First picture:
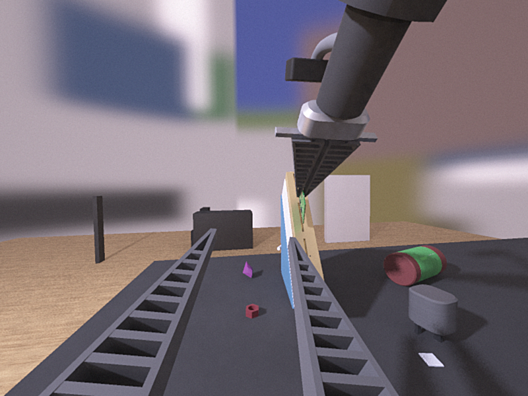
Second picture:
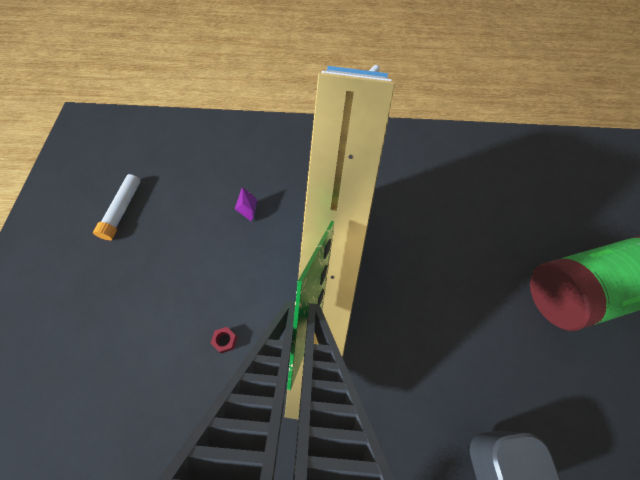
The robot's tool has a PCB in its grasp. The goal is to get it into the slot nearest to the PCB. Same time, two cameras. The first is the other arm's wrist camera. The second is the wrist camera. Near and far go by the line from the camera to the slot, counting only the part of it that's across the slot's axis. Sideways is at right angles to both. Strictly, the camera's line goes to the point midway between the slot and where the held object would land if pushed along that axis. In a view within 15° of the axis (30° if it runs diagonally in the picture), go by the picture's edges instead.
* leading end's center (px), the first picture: (301, 209)
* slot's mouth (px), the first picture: (300, 216)
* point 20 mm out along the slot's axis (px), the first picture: (303, 210)
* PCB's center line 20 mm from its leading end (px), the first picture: (301, 202)
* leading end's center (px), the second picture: (326, 267)
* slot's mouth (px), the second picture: (324, 275)
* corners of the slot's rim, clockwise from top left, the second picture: (327, 230), (333, 231), (321, 315), (316, 314)
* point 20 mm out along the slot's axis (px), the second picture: (320, 297)
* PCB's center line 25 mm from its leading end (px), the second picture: (314, 294)
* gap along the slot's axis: 7.2 mm
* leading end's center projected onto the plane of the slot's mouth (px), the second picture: (327, 260)
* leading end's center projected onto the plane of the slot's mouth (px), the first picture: (300, 211)

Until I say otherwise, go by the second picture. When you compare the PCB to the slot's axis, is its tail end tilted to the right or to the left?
left

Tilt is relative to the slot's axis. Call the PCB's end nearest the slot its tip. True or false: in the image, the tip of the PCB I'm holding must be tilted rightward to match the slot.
False

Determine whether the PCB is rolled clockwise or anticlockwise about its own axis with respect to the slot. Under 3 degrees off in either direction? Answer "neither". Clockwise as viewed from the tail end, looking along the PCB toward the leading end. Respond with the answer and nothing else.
neither

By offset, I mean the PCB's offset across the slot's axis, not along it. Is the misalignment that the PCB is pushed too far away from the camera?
No

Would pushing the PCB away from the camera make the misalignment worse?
No

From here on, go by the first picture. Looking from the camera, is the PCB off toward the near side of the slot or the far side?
Far side

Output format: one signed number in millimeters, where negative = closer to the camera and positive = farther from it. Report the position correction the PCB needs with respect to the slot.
-9.2
